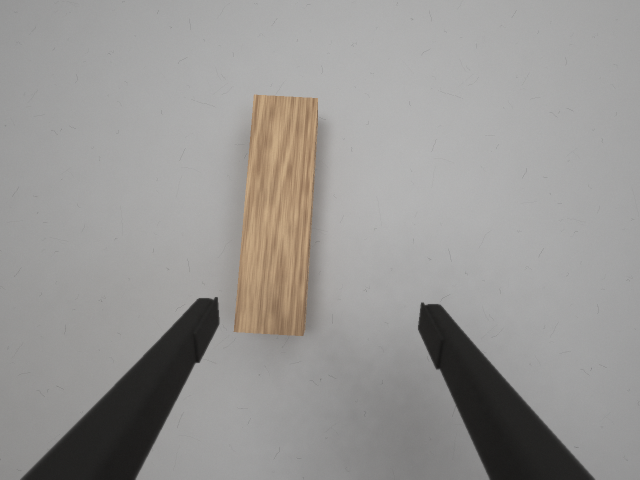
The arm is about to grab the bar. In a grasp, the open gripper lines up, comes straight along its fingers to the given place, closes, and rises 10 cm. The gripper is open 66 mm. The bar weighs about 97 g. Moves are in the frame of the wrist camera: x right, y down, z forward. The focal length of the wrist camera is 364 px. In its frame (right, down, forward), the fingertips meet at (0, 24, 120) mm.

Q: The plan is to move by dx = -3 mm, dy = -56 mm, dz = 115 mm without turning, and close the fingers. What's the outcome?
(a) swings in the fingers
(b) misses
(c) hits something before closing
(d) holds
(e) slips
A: c

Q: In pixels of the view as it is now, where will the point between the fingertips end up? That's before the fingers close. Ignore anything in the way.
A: (315, 190)

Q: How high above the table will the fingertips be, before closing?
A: 8 mm

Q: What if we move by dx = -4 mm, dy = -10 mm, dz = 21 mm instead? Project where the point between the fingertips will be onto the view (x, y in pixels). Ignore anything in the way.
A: (309, 277)

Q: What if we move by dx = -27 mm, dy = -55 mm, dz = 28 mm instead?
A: (252, 164)
